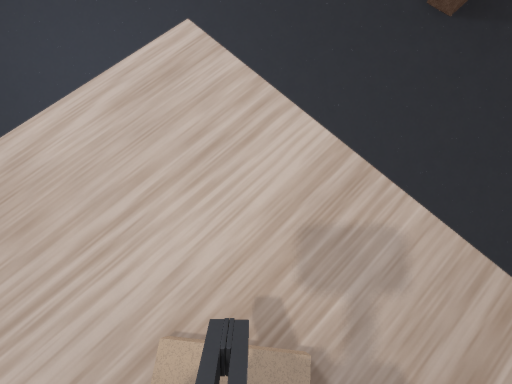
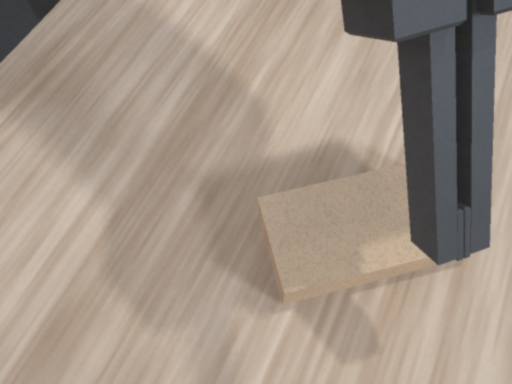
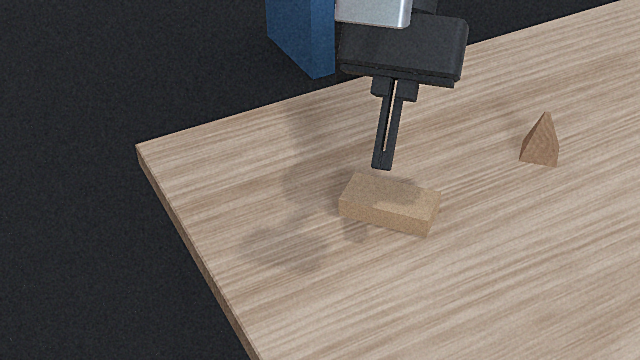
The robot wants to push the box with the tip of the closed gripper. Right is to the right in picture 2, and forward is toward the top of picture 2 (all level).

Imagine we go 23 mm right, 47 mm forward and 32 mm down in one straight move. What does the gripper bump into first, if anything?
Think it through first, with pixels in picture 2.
Path of the gripper's tip: (448, 247) to (453, 162)
Height above the table: 77 mm to 46 mm
Nothing is in the way.
Answer: Nothing
